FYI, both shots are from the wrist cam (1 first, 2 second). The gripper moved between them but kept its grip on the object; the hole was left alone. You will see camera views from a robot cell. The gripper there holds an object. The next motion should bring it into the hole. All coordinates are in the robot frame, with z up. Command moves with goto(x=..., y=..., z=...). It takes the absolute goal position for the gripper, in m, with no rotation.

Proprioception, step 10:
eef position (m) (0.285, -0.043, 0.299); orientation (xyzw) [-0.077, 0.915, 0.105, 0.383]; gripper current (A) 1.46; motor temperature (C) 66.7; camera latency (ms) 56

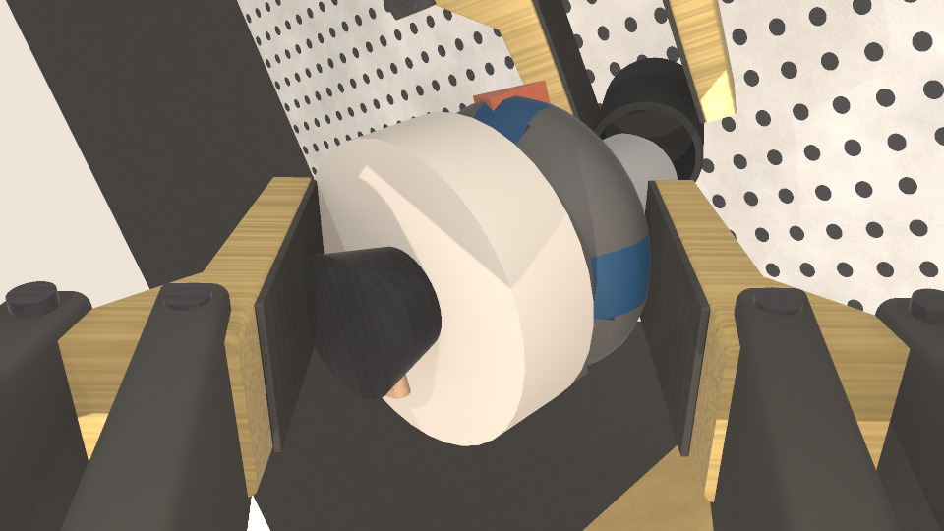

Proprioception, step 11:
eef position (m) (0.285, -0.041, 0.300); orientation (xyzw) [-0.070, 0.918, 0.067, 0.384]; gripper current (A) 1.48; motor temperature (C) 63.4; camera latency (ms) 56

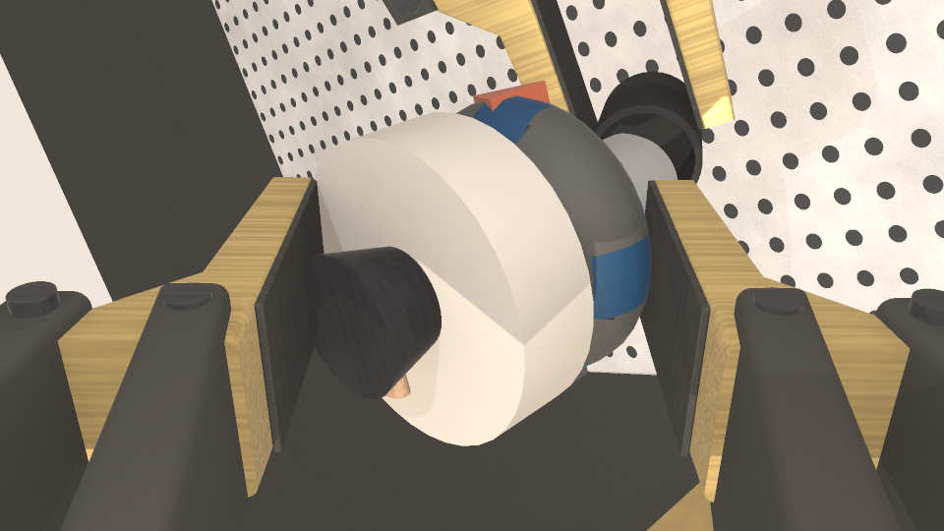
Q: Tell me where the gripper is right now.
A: (0.285, -0.041, 0.300)
